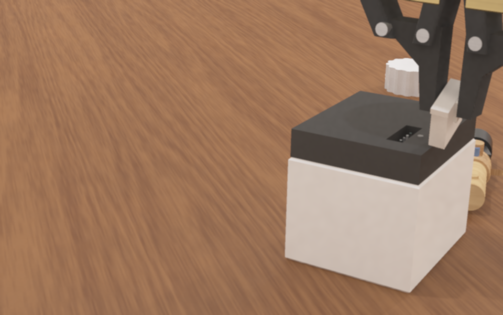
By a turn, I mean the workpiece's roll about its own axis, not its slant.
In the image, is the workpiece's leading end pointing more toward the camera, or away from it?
away
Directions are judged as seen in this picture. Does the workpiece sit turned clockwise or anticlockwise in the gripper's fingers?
anticlockwise
